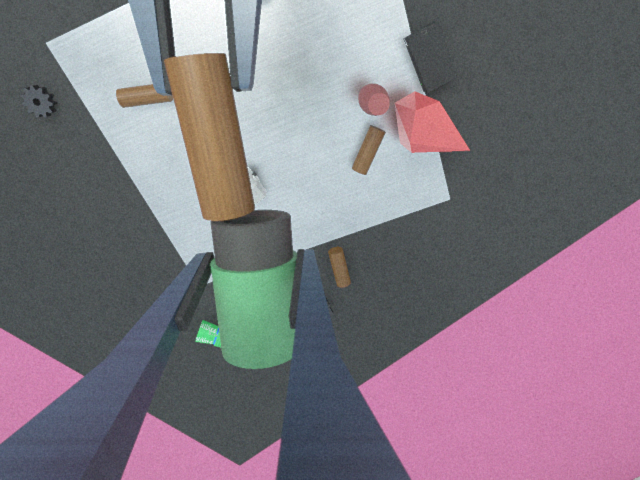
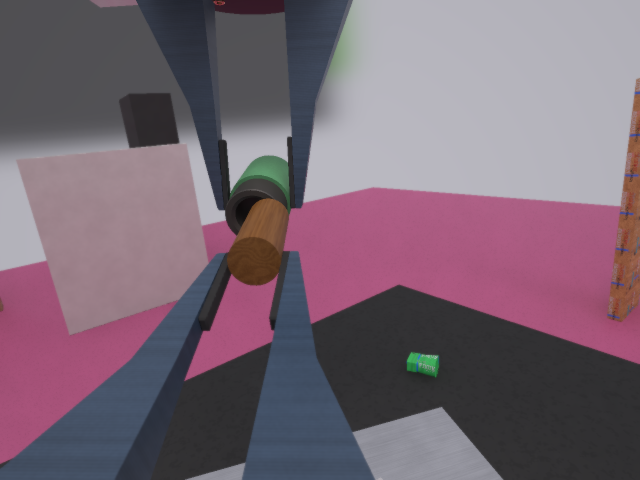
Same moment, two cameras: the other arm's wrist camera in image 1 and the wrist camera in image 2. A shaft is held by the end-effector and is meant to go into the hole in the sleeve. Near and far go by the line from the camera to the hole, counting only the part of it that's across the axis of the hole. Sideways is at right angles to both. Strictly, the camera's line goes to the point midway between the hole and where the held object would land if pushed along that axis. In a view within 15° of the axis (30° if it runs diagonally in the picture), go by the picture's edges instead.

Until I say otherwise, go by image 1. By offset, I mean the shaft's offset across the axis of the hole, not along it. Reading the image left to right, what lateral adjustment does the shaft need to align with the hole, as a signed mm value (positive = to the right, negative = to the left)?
+6 mm

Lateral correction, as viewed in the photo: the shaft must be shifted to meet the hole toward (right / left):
Right

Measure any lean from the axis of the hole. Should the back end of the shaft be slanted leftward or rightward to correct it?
It should be slanted rightward.

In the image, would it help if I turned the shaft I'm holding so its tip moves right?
No

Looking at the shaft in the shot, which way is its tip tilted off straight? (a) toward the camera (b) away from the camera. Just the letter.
b

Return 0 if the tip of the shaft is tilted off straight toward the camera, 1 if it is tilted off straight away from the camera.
1
